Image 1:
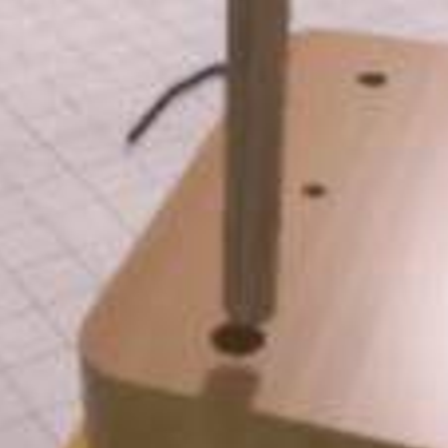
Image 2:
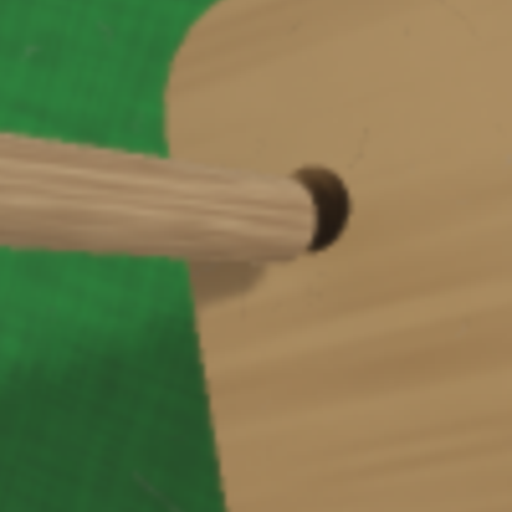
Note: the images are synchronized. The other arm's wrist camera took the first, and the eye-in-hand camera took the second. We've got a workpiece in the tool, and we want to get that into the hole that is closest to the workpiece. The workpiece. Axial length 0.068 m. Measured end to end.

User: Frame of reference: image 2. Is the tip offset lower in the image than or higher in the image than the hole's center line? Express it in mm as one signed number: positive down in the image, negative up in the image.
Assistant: 1
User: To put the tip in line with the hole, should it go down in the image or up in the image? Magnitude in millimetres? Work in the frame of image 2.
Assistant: up, 1 mm
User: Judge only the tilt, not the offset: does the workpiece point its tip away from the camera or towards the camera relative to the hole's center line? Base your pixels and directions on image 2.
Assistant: towards
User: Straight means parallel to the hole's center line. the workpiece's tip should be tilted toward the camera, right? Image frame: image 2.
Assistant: no
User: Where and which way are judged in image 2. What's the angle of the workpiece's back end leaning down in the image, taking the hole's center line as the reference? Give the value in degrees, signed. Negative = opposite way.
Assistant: 4.9
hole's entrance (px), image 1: x=237, y=338
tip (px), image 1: x=249, y=306
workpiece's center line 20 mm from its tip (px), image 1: x=253, y=171
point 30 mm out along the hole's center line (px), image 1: x=239, y=120
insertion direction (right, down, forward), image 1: [0.04, 0.85, 0.52]
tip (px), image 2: x=278, y=220
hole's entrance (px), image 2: x=310, y=209
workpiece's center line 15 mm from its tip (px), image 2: x=156, y=207
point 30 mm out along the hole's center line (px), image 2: x=86, y=143
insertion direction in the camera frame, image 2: [0.48, 0.01, 0.88]
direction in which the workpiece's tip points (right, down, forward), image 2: [0.56, -0.05, 0.83]
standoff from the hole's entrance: 5 mm
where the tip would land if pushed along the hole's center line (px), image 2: x=310, y=229
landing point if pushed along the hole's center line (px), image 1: x=248, y=342
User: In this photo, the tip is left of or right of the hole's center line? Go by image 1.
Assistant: right
